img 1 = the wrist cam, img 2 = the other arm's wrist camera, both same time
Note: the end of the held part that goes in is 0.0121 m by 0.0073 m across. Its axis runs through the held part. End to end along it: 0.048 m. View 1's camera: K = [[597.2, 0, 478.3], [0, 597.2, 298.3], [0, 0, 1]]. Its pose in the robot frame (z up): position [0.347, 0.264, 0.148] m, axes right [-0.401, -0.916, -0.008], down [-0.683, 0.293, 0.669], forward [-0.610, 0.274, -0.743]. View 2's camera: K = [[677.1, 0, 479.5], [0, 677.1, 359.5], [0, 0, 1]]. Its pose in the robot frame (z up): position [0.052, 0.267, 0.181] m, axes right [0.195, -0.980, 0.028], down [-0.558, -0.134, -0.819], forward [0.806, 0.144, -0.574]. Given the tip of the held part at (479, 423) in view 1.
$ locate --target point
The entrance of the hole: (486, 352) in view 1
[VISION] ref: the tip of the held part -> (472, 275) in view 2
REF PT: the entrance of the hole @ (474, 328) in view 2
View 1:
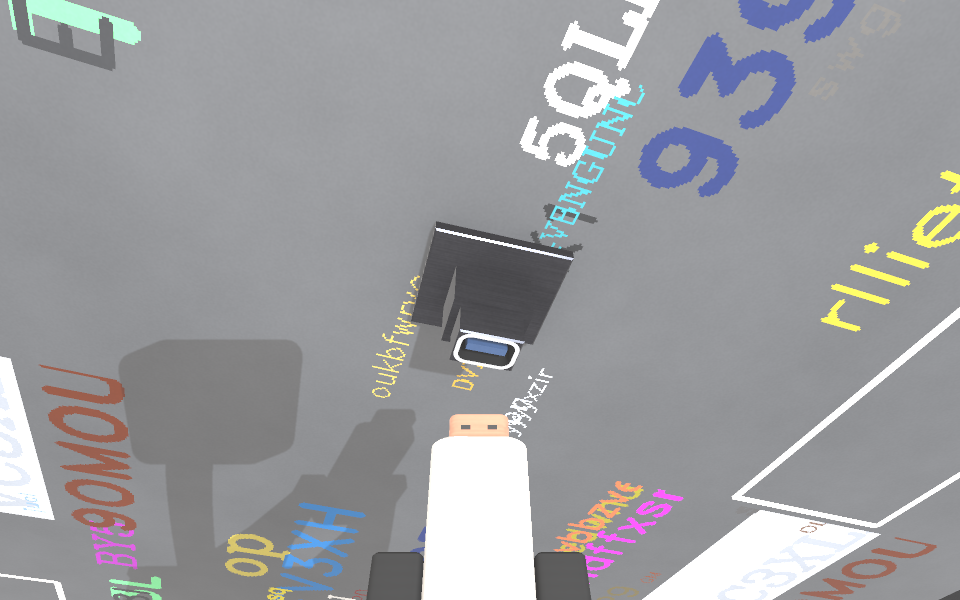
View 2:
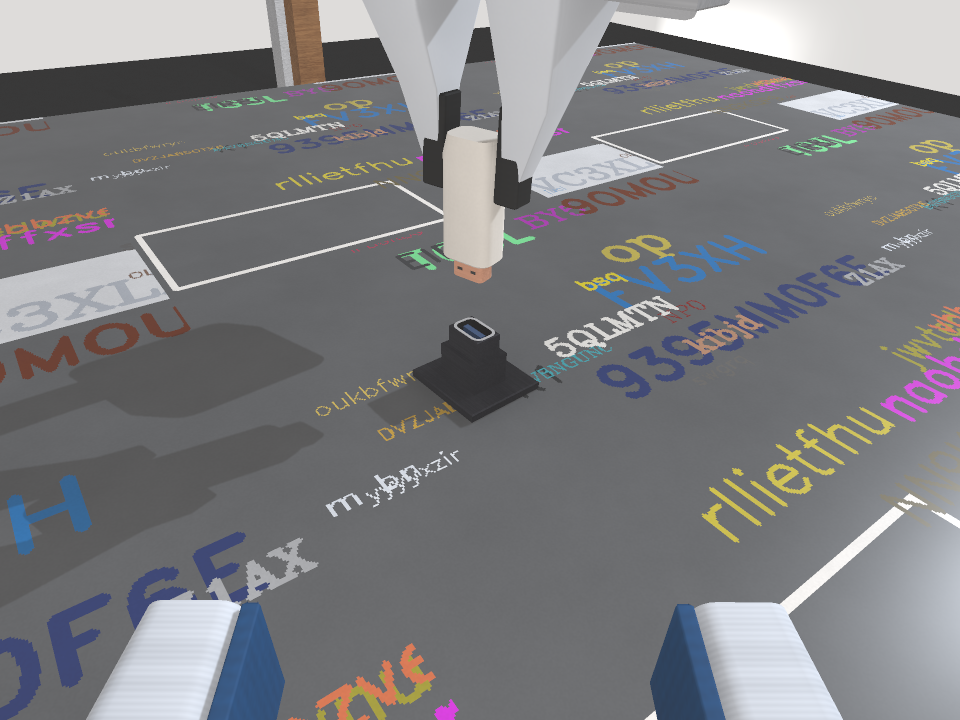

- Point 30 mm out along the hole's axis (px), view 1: (486, 463)
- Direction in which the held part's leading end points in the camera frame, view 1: [0.00, -0.68, 0.73]
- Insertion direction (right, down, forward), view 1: [0.01, -0.67, 0.74]
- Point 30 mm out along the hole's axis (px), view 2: (476, 252)
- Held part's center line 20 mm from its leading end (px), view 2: (473, 220)
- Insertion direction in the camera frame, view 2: [-0.03, 0.82, 0.57]
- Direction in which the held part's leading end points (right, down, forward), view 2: [-0.02, 0.81, 0.59]
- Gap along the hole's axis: 20.7 mm
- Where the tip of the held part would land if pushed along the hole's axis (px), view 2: (471, 327)
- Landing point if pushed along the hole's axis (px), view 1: (479, 350)
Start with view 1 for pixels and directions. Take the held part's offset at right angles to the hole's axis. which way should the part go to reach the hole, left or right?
right
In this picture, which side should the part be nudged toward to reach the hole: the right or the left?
It should be nudged toward the right.
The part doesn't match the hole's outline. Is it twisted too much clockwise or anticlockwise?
anticlockwise
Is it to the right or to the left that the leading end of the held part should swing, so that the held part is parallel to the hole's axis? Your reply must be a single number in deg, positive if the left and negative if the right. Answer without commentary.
0
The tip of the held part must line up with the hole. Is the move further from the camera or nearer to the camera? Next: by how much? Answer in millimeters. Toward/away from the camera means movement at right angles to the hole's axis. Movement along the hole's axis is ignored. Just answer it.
0.4 mm further
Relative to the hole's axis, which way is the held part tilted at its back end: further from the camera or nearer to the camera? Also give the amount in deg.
1 deg further
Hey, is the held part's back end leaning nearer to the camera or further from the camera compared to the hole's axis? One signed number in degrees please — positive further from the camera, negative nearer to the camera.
+1
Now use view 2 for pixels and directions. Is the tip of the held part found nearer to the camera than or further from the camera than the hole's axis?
Further
